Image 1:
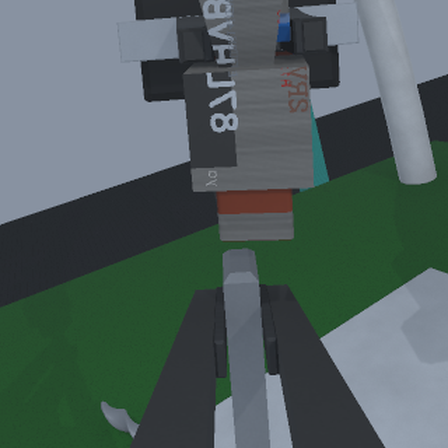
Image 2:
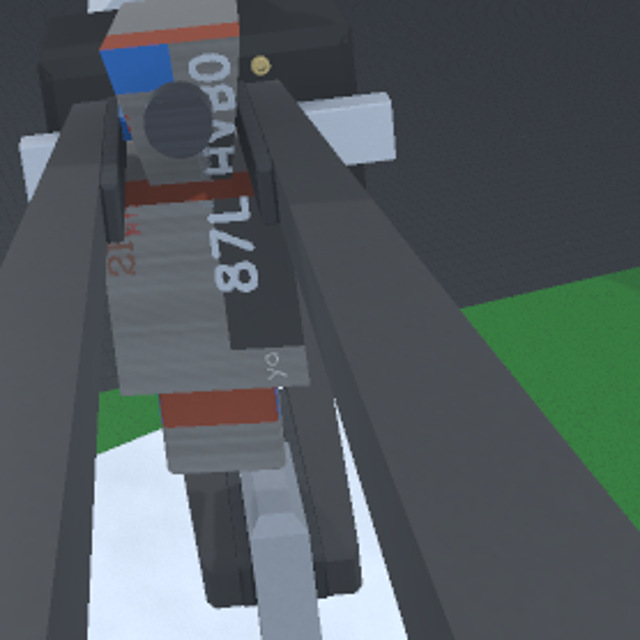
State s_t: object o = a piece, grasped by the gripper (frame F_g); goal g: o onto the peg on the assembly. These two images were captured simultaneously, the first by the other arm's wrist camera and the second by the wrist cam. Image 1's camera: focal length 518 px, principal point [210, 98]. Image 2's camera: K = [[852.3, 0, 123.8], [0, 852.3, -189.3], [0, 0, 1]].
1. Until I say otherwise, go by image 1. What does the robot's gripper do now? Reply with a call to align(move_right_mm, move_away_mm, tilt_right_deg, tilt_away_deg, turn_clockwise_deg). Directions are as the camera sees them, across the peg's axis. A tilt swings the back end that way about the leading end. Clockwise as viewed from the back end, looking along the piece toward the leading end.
align(-5.0, 0.3, 0, 3, -5)
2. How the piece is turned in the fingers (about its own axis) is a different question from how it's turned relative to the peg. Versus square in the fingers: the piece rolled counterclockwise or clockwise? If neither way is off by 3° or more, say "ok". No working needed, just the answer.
Clockwise
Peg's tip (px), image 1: [239, 260]
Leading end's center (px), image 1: [257, 218]
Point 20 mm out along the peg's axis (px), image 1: [233, 179]
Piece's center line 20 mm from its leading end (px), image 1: [252, 135]
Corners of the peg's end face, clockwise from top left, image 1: [229, 249], [247, 248], [250, 271], [229, 272]
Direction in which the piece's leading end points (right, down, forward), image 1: [0.08, 0.98, 0.19]
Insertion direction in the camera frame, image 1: [0.08, 0.99, 0.13]
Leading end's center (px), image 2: [225, 410]
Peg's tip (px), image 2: [268, 476]
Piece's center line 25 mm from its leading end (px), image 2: [203, 239]
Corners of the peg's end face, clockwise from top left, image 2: [247, 445], [277, 441], [292, 511], [259, 515]
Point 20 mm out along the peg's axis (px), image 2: [252, 344]
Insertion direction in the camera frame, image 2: [0.13, 0.99, 0.04]
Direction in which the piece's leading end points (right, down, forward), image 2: [0.13, 0.99, -0.01]
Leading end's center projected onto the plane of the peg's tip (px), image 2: [234, 478]
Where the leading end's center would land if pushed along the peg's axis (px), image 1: [260, 259]
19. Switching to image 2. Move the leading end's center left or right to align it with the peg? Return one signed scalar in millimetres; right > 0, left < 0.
5
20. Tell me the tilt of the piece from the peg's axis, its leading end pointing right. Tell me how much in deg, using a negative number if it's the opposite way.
0
